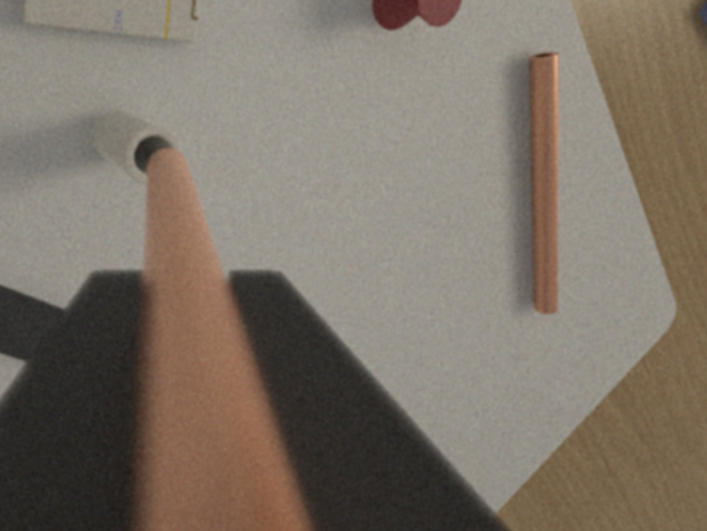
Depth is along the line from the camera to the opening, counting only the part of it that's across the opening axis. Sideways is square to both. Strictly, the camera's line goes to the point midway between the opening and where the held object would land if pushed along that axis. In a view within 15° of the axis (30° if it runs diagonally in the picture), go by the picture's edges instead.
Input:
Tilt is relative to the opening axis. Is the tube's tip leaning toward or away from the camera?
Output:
It's leaning away from the camera.
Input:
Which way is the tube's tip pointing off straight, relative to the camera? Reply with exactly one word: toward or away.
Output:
away
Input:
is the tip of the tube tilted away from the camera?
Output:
yes
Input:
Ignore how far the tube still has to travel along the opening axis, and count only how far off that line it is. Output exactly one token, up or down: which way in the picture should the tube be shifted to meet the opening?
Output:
up
